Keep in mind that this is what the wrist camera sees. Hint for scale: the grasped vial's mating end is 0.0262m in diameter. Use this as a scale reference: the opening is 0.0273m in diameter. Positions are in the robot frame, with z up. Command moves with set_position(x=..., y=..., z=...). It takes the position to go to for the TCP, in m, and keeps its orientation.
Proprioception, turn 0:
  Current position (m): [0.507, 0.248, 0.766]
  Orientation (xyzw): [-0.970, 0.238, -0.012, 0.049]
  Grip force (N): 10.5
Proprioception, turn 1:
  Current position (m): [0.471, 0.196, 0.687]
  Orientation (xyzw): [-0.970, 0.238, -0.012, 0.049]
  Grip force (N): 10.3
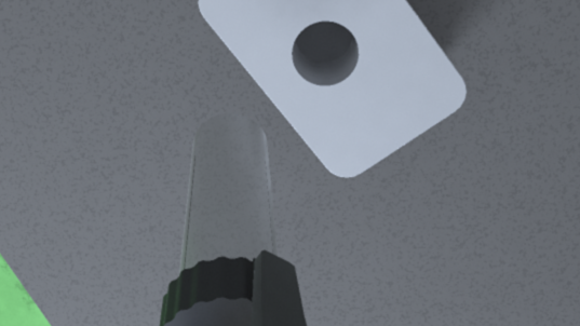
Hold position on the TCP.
set_position(x=0.471, y=0.196, z=0.687)
